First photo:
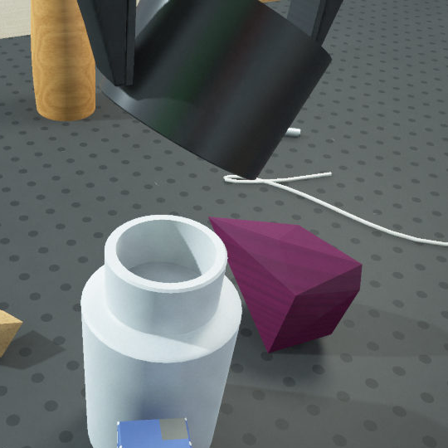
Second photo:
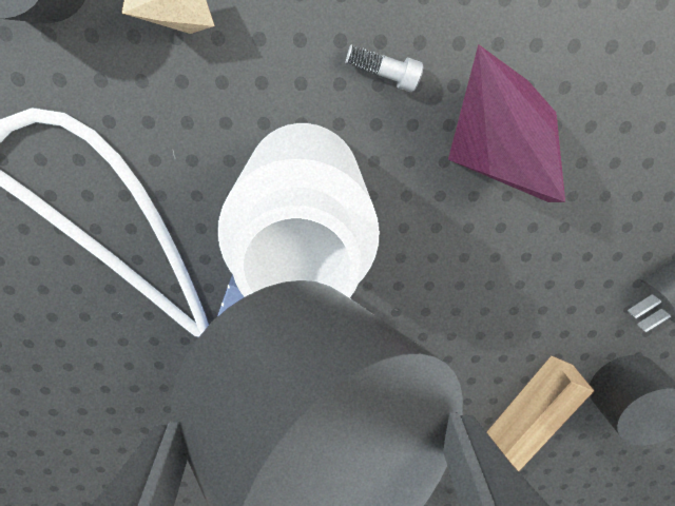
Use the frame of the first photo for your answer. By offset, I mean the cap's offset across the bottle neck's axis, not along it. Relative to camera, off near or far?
Near
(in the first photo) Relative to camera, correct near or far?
Far
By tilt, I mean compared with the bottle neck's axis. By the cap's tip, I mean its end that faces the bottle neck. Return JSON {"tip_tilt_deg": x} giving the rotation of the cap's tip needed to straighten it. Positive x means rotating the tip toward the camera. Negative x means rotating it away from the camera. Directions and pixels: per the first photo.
{"tip_tilt_deg": -20}
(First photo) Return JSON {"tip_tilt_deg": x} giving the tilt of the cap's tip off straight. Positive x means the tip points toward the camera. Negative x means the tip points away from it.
{"tip_tilt_deg": 20}
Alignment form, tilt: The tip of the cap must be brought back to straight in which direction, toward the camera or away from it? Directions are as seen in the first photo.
The tip must be brought back 20° away from the camera.
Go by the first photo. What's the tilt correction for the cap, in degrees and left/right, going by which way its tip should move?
25° right
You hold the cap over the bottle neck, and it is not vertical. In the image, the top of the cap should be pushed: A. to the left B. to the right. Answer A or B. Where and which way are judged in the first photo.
A
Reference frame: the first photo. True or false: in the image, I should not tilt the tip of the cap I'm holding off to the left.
True
